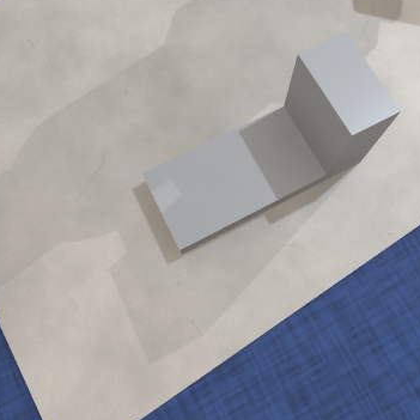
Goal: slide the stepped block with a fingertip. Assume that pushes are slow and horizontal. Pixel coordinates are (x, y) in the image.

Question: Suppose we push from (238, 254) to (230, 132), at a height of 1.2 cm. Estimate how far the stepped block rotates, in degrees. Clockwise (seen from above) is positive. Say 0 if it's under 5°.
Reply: 54
